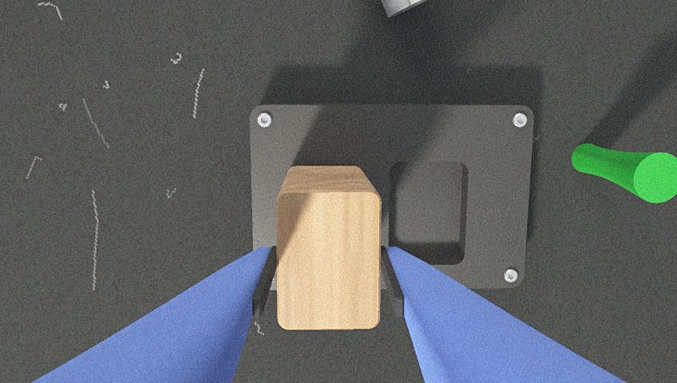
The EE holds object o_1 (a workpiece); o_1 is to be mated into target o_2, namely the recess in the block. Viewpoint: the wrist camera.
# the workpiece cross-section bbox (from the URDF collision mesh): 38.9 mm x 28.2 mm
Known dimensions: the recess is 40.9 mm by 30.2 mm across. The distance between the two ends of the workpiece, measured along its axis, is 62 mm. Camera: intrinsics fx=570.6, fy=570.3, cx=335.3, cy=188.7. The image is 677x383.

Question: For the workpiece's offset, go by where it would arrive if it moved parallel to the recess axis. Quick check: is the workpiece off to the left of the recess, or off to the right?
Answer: It's off to the left.
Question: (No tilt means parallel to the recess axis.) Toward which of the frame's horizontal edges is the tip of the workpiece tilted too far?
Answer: Toward the bottom edge
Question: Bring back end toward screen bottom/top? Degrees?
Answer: Toward screen bottom, 2°
